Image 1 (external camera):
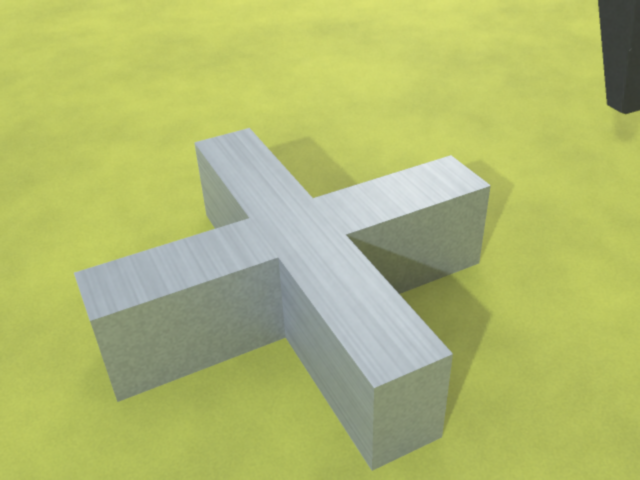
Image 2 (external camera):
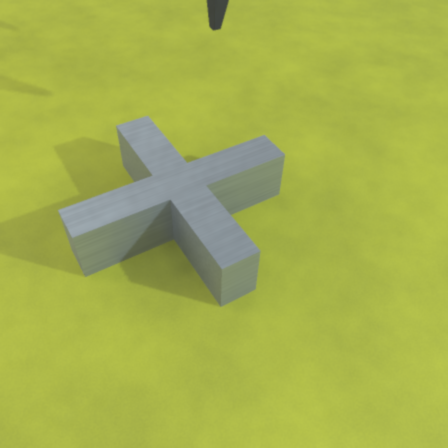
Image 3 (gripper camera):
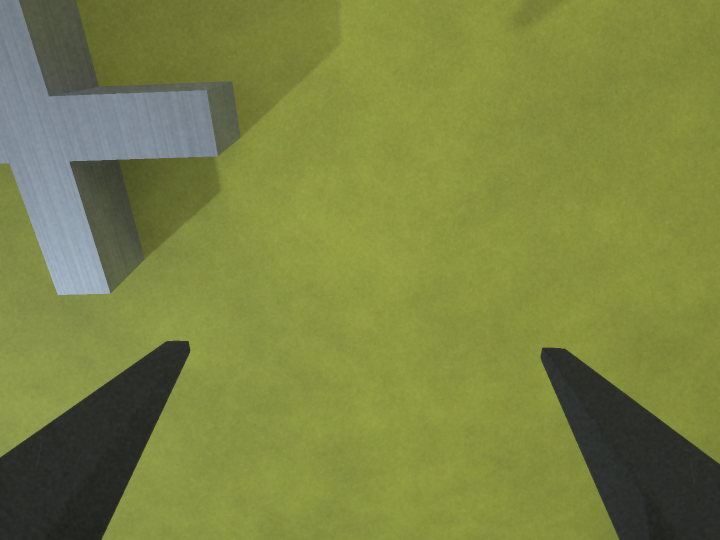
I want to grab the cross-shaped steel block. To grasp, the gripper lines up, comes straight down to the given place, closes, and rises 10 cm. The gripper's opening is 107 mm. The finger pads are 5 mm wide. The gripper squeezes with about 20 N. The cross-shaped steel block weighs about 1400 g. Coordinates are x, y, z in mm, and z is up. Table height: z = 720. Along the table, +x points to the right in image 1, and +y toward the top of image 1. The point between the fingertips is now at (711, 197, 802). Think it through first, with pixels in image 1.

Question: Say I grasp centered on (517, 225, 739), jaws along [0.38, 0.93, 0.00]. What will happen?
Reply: Open fingertips: (12, 318) and (197, 145)
Their height above the table: 19 mm
Way in: clear.
Between the pads: nothing. They close 10 mm to the side of it.
Answer: The fingers miss it, and close on air.
